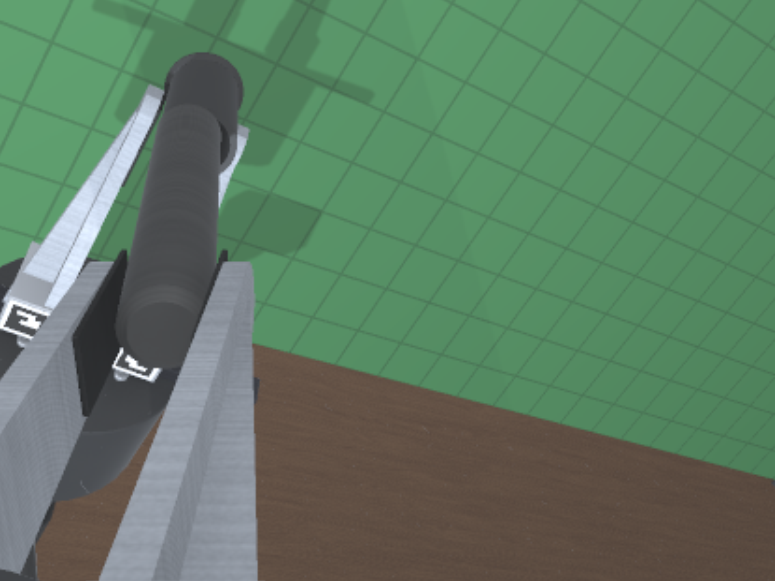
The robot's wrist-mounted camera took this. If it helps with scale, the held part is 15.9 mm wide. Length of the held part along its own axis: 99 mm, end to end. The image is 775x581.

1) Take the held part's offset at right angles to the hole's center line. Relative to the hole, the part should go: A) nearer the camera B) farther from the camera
B
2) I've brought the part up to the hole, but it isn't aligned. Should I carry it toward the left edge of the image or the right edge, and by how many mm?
The right edge, 2.5 mm
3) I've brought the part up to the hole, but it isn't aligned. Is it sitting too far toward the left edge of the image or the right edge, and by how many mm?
The left edge, 2.5 mm
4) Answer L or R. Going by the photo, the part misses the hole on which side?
L
